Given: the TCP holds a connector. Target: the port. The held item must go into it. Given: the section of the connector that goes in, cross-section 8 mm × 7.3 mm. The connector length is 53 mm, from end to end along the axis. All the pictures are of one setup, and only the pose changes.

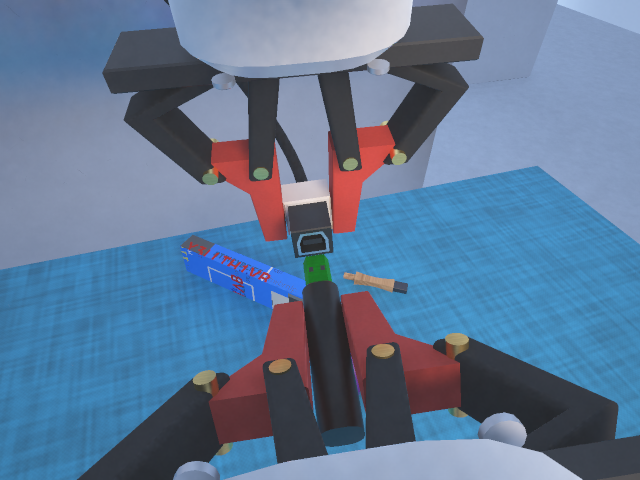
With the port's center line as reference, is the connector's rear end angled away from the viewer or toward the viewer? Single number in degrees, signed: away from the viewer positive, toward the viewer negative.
0
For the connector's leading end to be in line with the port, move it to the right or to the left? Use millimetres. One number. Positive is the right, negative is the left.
0.0
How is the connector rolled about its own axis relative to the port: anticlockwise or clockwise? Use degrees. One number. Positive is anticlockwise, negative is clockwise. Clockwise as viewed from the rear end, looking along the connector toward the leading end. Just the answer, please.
0
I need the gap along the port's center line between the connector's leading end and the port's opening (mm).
8.6 mm

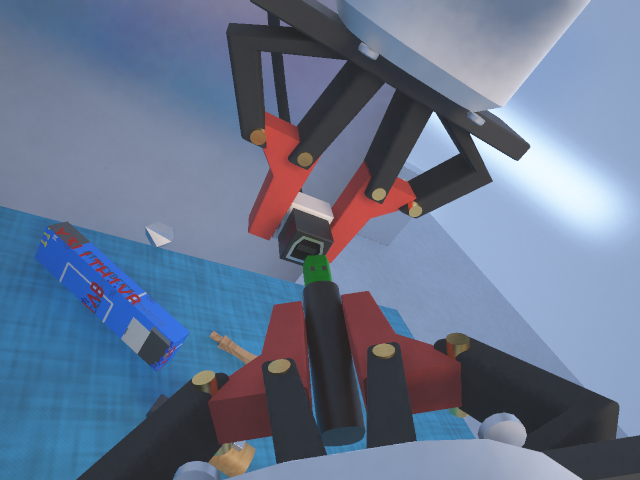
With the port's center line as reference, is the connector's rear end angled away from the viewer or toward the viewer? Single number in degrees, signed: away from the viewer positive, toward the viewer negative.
+10
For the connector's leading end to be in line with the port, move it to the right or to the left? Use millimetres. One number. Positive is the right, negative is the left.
-2.1
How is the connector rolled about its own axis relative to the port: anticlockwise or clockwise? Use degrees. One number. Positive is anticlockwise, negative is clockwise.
+25
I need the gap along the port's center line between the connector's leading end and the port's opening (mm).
3.8 mm
